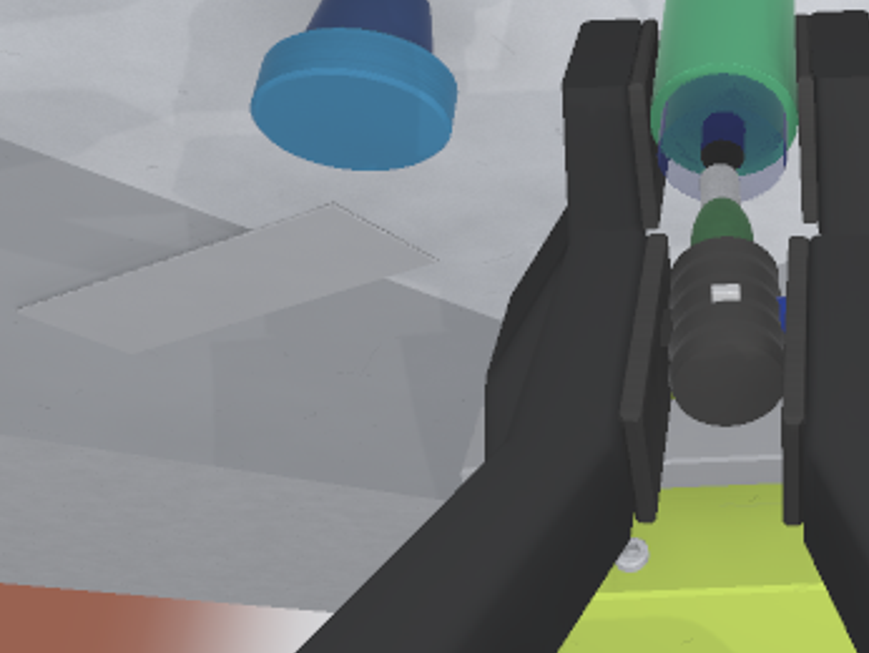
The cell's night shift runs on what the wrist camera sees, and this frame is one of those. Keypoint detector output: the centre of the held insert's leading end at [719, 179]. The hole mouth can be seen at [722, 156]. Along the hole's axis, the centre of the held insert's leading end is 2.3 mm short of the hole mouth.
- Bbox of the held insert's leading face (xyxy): [699, 163, 738, 194]
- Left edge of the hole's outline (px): [700, 155]
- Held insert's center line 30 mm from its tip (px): [727, 355]
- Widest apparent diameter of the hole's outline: 44 px
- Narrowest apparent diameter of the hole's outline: 33 px
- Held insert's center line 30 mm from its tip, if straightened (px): [708, 377]
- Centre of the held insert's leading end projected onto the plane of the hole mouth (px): [720, 166]
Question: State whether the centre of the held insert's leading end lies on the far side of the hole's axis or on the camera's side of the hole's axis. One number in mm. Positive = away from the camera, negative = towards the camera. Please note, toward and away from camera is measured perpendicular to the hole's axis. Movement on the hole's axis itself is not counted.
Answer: 2
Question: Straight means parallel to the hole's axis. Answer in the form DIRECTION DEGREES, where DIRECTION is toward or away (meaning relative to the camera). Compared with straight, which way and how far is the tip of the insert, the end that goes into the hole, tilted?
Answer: away 6
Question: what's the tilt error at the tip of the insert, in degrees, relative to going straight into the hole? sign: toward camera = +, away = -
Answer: -6°
